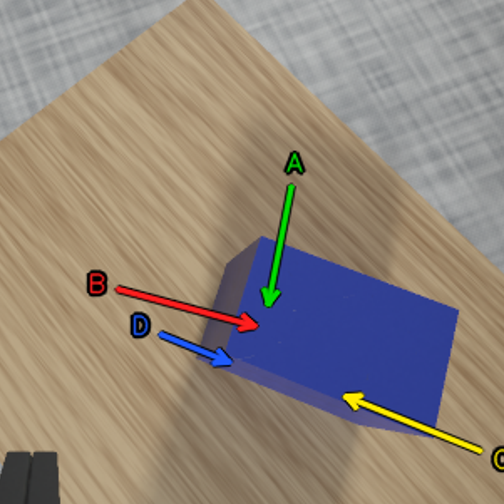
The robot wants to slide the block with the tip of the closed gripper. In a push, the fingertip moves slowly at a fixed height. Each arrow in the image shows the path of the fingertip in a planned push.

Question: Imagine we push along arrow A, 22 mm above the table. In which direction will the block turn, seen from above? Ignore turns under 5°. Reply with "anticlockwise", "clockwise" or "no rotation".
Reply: anticlockwise
